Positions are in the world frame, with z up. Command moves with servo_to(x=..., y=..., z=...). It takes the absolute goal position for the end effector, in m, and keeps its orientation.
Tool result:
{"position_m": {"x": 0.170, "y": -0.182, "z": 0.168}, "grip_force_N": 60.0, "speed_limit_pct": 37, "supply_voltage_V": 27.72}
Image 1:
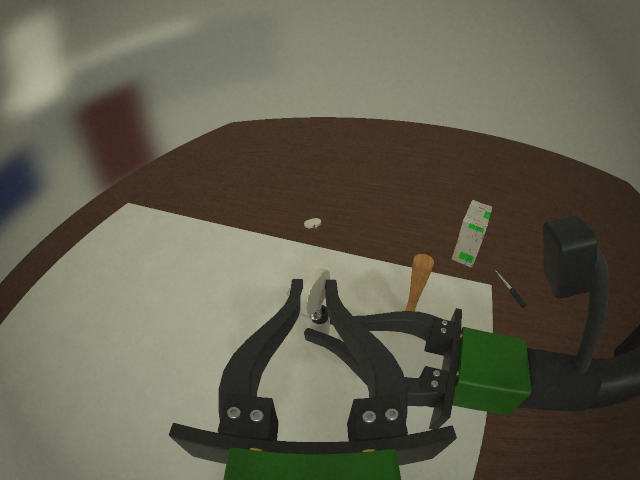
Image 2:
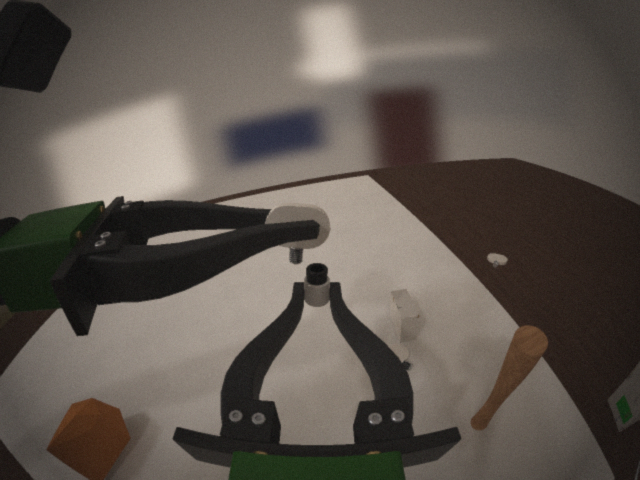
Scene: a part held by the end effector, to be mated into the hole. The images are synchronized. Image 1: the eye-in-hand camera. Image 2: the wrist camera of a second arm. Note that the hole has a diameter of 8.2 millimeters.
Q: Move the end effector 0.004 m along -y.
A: servo_to(x=0.170, y=-0.186, z=0.168)
